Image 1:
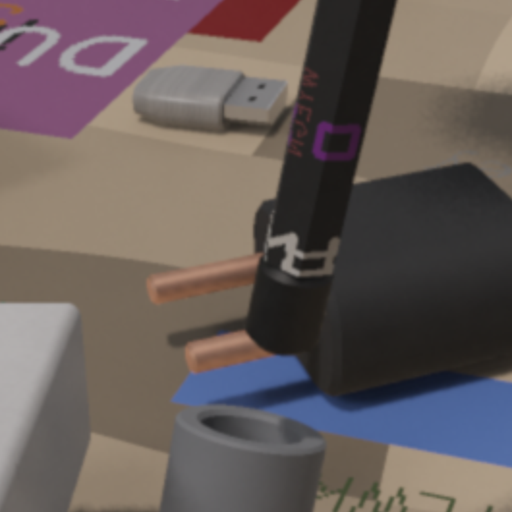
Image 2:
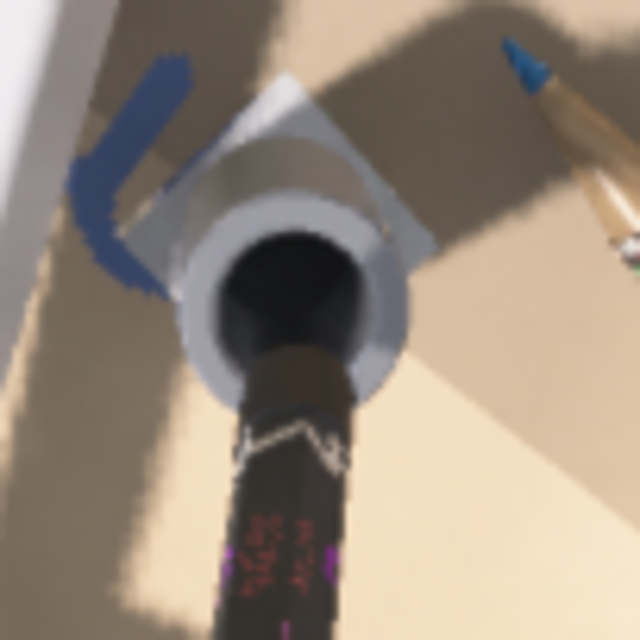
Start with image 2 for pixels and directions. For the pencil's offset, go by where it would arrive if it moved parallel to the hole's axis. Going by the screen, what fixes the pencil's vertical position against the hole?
Bring it higher

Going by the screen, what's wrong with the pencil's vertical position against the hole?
It's low

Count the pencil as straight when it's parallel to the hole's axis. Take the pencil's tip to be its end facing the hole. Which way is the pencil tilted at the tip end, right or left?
Right

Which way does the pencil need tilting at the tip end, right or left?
Left

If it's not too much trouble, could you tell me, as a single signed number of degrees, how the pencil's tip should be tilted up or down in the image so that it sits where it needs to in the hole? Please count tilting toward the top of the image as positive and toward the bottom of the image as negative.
-17°

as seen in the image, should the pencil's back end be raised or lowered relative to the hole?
it should be raised.
